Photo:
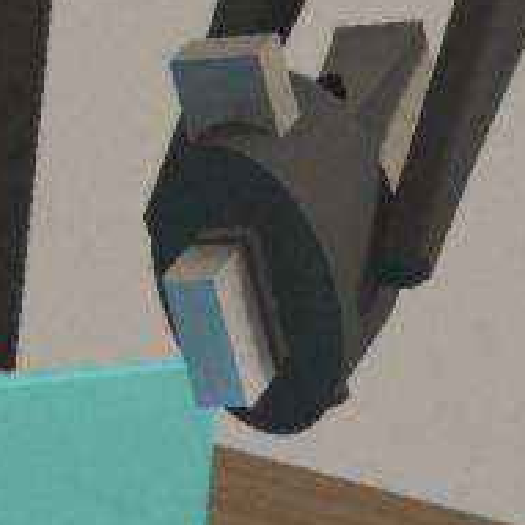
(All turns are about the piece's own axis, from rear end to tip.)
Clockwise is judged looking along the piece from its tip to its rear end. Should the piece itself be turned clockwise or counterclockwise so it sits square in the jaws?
clockwise
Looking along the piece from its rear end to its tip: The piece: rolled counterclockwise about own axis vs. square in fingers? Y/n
no
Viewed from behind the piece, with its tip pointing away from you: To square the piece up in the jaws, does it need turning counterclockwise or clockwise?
counterclockwise
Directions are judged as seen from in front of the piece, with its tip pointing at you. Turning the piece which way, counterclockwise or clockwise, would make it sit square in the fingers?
clockwise
